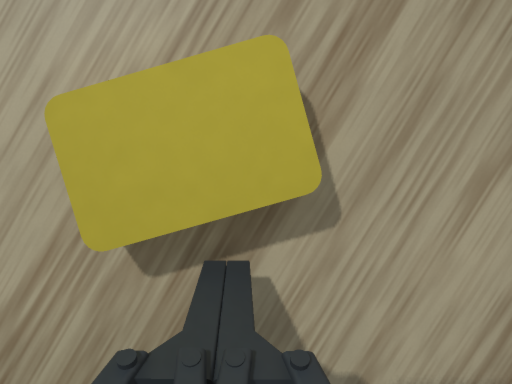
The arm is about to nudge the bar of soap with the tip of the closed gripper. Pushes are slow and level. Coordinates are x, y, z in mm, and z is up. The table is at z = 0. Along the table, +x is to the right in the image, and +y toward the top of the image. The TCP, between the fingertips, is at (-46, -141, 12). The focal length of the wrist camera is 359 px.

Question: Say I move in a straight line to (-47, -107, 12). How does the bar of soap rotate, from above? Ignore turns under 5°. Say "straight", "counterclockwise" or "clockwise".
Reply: counterclockwise
